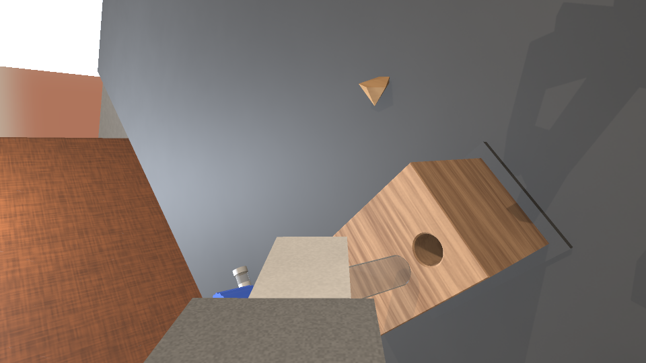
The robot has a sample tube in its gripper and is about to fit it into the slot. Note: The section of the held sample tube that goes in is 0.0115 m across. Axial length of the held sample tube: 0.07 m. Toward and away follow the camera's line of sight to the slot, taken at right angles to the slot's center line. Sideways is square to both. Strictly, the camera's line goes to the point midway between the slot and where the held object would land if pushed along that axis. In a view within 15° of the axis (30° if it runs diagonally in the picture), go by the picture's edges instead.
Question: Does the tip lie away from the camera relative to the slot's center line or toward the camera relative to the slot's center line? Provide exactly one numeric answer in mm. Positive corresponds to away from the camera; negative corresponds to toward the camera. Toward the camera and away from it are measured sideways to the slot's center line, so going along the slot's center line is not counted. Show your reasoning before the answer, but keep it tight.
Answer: Tip at (399, 269), slot at (427, 250)
Gap along the axis ≈ 6.8 mm
Pushed straight in, it lands at (410, 265)
Its miss has a component of 22.1 px away from the camera
Scale that way ≈ 2.15 px/mm
Offset = 22.1 / 2.15 = 10.3 mm
So: +10.3

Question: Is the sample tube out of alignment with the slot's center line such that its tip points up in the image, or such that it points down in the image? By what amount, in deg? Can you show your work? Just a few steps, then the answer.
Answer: Tip at (399, 269)
20 mm back along its center line: (361, 280)
If it were straight, that would be at (364, 283)
The difference has a component of 3.6 px up in the image
At about 3.07 px/mm, that's 3.6 / 3.07 = 1.2 mm
Its tail end leans asin(1.2 / 20) = 3° that way, so its tip points down in the image
So: Down, 3 degrees

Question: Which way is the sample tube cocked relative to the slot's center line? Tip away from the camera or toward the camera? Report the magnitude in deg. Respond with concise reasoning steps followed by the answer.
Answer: Tip at (399, 269)
20 mm back along its center line: (361, 280)
If it were straight, that would be at (364, 283)
The difference has a component of 1.6 px away from the camera
At about 2.06 px/mm, that's 1.6 / 2.06 = 0.8 mm
Its tail end leans asin(0.8 / 20) = 2° that way, so its tip points toward the camera
So: Toward, 2 degrees
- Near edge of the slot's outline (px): (440, 245)
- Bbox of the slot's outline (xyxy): [413, 234, 442, 266]
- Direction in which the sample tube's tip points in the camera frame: [0.78, -0.03, 0.62]
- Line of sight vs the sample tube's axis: 42 degrees
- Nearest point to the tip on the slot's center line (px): (417, 253)
